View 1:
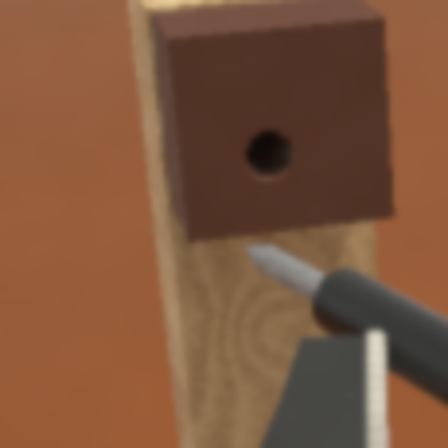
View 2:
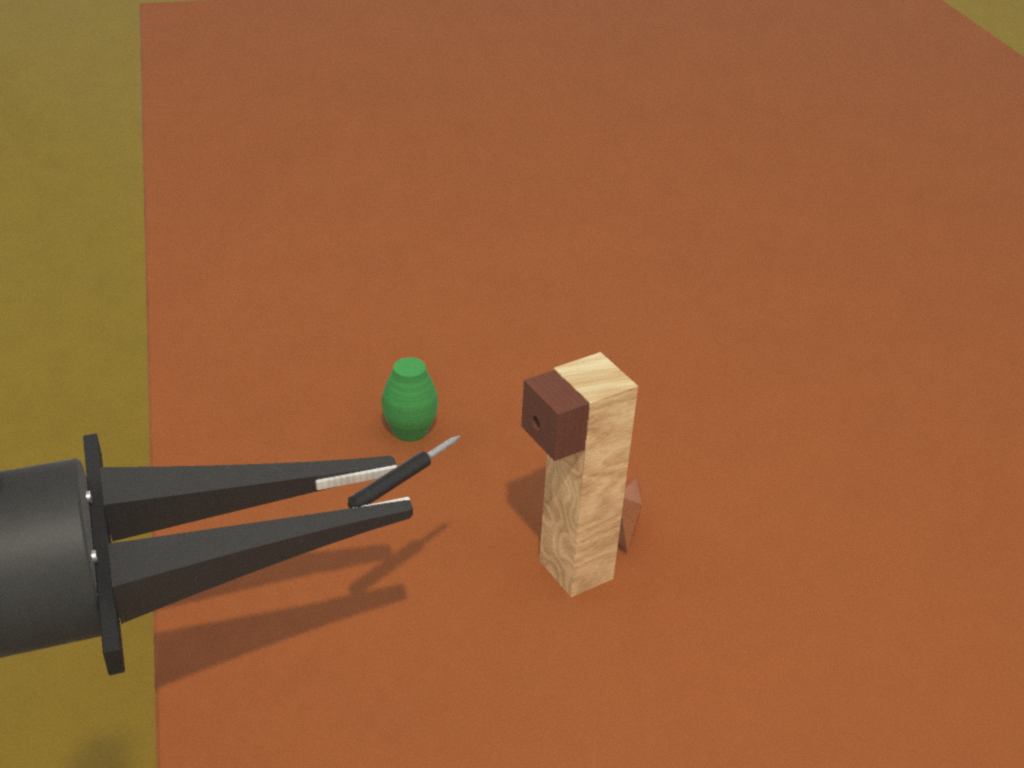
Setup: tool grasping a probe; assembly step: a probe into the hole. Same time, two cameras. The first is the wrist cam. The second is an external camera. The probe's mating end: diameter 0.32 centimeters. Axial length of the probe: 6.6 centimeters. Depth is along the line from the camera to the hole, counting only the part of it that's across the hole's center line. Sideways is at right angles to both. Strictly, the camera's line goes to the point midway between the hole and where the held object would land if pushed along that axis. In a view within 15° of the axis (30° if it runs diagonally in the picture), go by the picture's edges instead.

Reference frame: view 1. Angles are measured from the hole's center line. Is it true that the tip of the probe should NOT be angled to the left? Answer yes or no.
yes
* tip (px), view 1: (248, 248)
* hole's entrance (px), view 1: (269, 155)
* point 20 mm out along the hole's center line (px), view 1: (297, 198)
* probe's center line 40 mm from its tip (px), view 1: (431, 353)
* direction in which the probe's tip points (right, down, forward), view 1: [-0.53, -0.36, 0.77]
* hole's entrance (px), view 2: (535, 422)
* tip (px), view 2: (460, 436)
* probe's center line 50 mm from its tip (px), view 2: (378, 488)
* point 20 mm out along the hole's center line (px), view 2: (498, 436)
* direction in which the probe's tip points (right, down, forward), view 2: [0.67, -0.42, 0.62]
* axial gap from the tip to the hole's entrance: 35 mm
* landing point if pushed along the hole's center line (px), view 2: (525, 413)
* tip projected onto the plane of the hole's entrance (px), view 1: (204, 165)
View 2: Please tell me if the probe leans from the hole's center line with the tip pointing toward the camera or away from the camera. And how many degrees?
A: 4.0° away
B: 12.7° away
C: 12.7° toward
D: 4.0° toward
B
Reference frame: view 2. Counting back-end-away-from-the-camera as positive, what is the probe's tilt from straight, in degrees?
-12.7 degrees
